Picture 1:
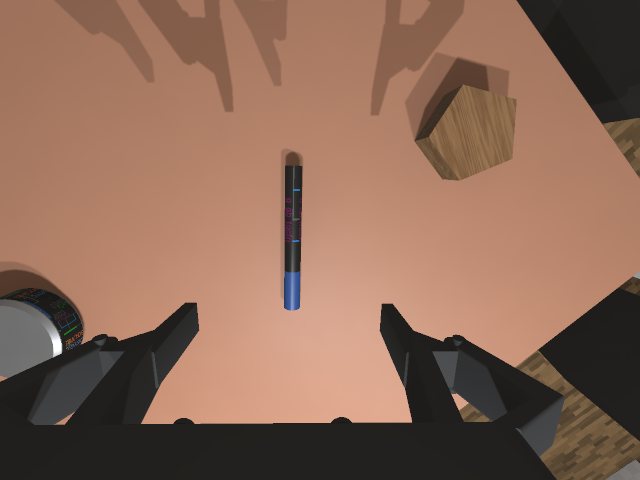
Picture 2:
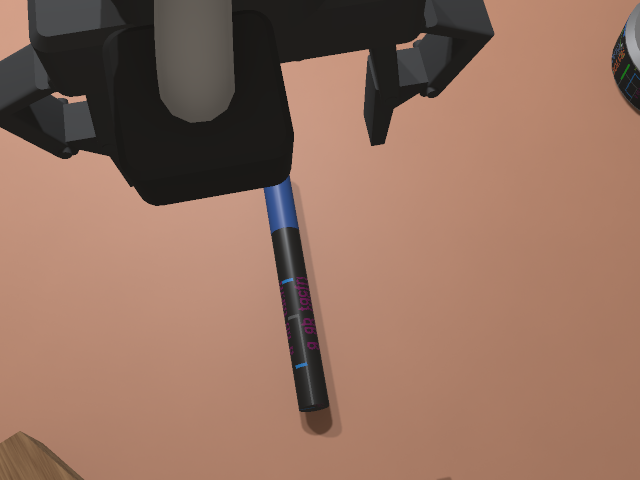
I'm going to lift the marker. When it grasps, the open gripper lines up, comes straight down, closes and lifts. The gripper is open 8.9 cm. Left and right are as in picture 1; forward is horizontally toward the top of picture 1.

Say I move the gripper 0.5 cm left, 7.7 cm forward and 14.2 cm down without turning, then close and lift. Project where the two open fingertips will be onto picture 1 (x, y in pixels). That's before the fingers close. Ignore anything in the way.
(245, 161) and (343, 162)

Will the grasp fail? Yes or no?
No

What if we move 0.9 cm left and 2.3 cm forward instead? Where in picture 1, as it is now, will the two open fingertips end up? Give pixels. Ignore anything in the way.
(173, 272) and (364, 273)

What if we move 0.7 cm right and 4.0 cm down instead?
(234, 284) and (377, 285)

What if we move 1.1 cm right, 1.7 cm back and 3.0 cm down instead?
(237, 317) and (385, 318)

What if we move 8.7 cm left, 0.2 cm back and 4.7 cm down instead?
(88, 284) and (229, 285)
